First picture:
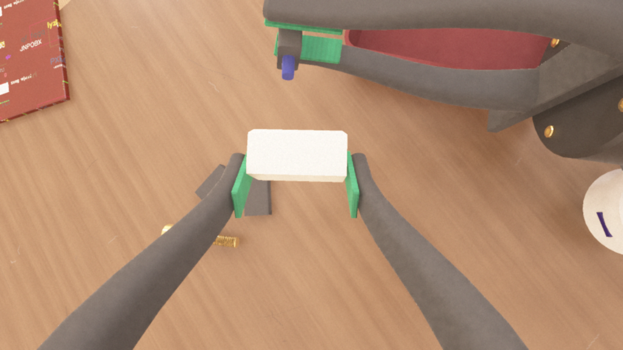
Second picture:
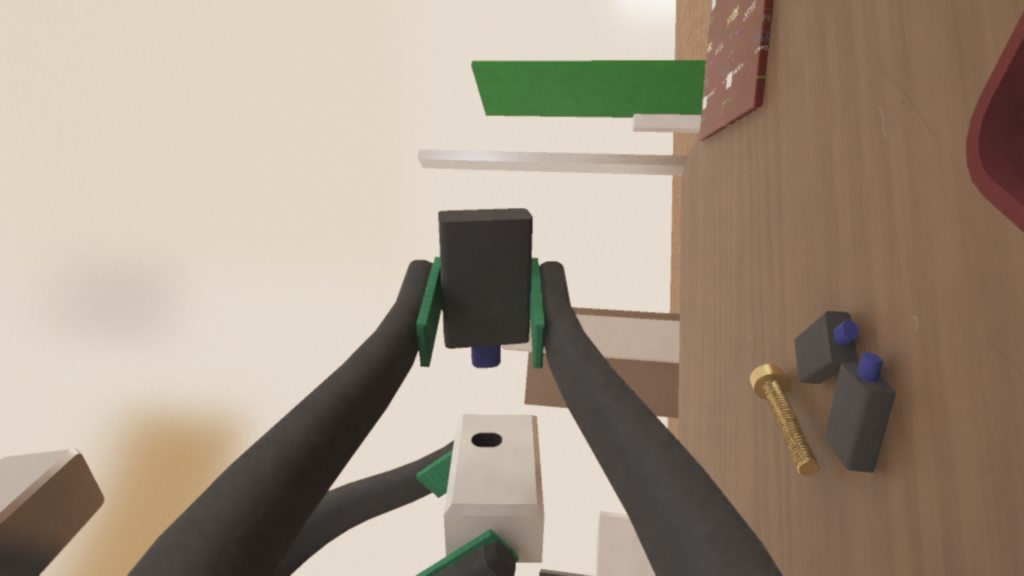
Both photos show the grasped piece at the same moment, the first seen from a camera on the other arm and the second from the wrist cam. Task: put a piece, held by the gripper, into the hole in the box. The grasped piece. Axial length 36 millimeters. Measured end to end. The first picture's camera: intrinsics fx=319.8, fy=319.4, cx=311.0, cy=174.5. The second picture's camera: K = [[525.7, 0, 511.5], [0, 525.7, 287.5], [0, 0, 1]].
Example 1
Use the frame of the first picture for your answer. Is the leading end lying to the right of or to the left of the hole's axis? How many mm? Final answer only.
0 mm

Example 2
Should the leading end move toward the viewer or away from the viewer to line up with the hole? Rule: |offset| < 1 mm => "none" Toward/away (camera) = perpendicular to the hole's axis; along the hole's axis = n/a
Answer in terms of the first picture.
none

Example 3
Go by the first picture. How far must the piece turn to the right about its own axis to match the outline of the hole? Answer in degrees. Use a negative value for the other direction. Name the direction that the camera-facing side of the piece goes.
-10

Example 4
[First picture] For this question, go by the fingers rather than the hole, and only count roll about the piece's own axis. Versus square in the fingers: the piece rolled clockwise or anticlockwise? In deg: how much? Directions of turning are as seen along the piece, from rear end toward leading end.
10 degrees anticlockwise

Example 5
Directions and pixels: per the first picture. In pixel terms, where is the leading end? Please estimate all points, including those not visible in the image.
x=287, y=76

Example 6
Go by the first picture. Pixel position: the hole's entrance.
x=285, y=134

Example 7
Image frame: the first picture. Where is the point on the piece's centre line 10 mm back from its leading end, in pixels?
x=288, y=52

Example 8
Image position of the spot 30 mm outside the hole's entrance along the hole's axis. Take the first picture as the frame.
x=288, y=58

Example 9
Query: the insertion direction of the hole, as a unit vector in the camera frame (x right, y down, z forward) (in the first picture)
[-0.03, 0.99, -0.12]

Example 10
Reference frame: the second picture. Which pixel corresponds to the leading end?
x=486, y=363

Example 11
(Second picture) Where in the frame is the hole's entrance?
x=486, y=439

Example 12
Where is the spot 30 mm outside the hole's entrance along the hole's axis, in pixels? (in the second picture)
x=486, y=335

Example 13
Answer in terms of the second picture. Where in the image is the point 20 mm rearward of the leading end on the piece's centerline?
x=485, y=285

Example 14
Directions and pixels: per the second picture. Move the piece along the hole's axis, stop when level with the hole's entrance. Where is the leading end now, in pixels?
x=486, y=439

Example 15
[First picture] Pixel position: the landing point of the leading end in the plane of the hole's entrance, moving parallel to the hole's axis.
x=285, y=134
